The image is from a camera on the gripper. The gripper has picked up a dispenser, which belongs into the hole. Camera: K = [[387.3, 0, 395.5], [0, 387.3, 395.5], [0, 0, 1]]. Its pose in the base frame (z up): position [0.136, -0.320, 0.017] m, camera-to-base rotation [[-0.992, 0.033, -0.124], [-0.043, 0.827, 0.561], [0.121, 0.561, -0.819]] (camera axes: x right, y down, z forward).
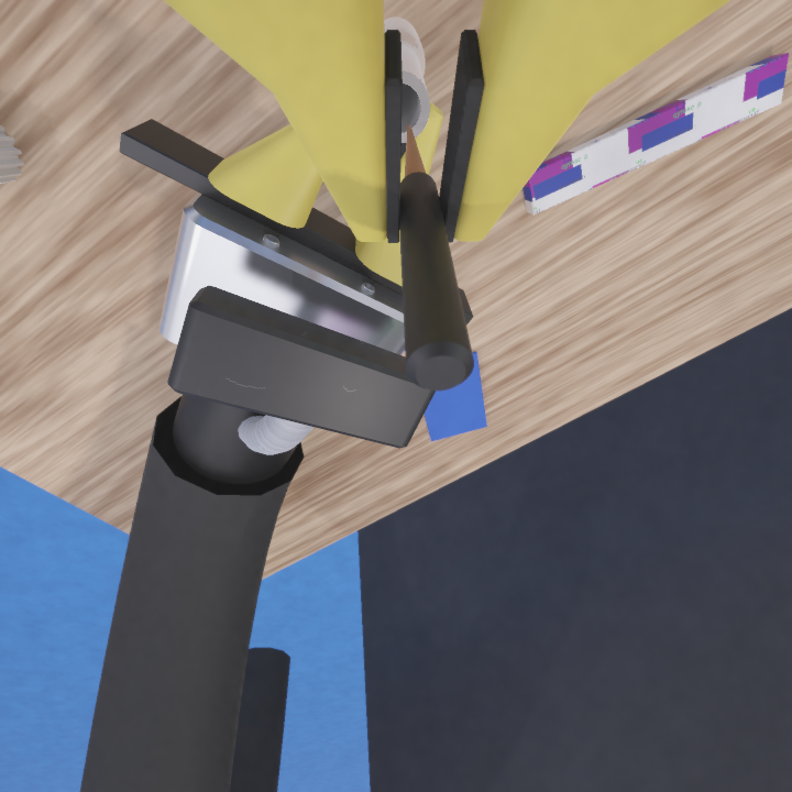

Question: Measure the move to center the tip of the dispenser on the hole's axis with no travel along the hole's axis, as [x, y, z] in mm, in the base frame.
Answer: [2.5, -3.5, 0.7]
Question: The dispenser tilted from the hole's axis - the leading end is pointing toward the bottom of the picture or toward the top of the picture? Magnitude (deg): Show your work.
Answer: Leading end at (409, 127)
50 mm back along its center line: (420, 214)
If it were straight, that would be at (420, 214)
The difference has a component of 0.0 px toward the top of the picture
At about 6.04 px/mm, that's 0.0 / 6.04 = 0.0 mm
Its tail end leans asin(0.0 / 50) = 0° that way
Answer: 0°
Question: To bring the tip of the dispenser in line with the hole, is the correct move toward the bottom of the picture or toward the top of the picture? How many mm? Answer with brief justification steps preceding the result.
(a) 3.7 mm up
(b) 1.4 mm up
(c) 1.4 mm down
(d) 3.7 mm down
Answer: Leading end at (409, 127), hole at (400, 109)
Gap along the axis ≈ 0.5 mm
Pushed straight in, it lands at (409, 126)
Its miss has a component of 17.8 px toward the bottom of the picture
Scale that way ≈ 4.8 px/mm
Offset = 17.8 / 4.8 = 3.7 mm
Answer: a
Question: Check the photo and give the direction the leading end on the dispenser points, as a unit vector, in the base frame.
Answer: [-0.09, -0.25, -0.96]
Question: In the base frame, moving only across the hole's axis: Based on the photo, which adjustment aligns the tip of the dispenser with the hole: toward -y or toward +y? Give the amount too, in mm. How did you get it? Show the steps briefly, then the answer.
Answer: Move to the right ≈ -2.2 mm, along [-0.99, -0.05, 0.11]
Move toward the bottom of the picture ≈ -3.7 mm, along [-0.07, 0.97, -0.24]
y: -2.2 × -0.05 + -3.7 × 0.97 = -3.5 mm
Answer: -y, 3.5 mm
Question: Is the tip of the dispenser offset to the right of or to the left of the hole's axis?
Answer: Right
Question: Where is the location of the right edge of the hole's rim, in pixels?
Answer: (420, 109)
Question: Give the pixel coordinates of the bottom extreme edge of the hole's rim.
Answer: (400, 132)
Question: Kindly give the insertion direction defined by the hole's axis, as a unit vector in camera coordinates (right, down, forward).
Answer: [-0.02, -0.75, 0.66]
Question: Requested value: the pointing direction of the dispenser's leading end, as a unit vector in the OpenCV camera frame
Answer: [-0.02, -0.75, 0.66]
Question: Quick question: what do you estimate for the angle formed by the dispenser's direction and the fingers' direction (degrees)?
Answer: 69°
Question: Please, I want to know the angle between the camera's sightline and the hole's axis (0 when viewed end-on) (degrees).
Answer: 12°
